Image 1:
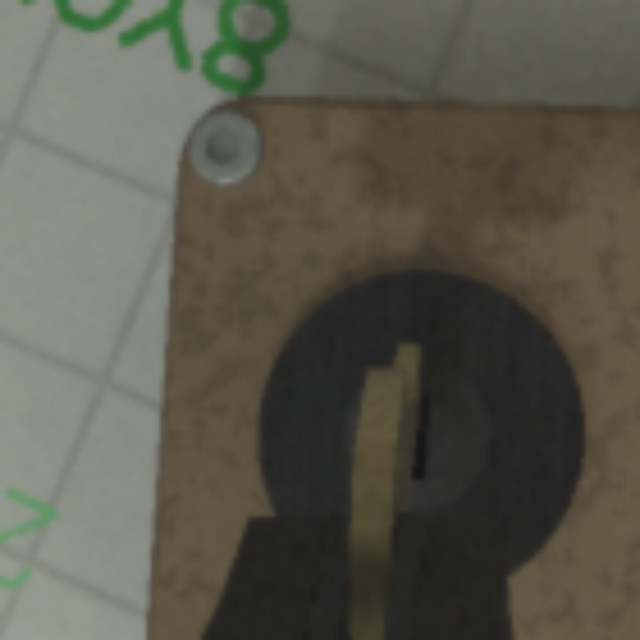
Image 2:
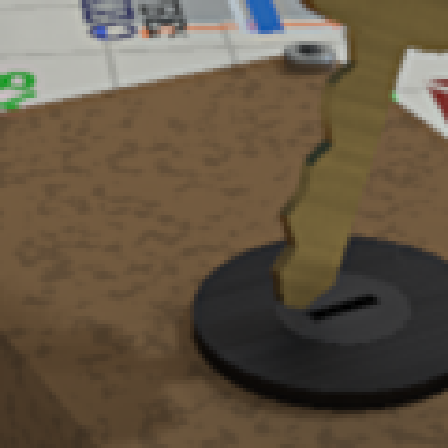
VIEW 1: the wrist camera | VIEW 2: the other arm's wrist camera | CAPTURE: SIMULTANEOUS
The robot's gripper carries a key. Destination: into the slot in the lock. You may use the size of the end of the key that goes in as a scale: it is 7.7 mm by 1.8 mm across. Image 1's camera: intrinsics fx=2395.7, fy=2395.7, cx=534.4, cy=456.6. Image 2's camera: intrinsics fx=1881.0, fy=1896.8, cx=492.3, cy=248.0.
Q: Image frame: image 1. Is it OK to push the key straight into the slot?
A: No. Tilt the key's rear end 9° to the left and 26° toward the top of the picture, pivoting on its tip. Shift the key 7 mm toward the bottom of the picture. Then slide it straight in.
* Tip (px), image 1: (410, 360)
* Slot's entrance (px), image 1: (417, 435)
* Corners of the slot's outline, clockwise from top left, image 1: (408, 391), (430, 393), (425, 479), (403, 478)
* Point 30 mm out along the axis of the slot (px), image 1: (327, 418)
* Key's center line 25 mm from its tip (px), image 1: (394, 477)
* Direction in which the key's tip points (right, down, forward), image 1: [0.00, -0.41, 0.91]
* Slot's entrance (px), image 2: (343, 308)
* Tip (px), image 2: (288, 304)
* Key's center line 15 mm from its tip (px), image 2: (334, 158)
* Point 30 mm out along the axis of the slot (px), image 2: (353, 32)
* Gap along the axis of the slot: 3 mm
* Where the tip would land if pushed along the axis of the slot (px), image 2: (288, 326)
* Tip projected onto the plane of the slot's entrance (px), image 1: (417, 362)
